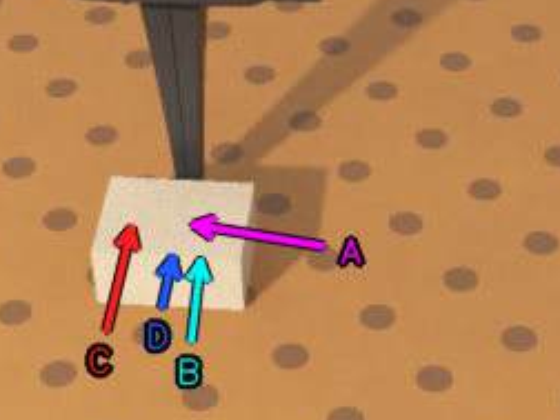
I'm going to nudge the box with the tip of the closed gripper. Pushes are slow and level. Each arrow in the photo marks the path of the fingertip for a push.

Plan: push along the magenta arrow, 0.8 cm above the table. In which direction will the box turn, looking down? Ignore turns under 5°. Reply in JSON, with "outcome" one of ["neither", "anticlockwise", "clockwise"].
{"outcome": "anticlockwise"}
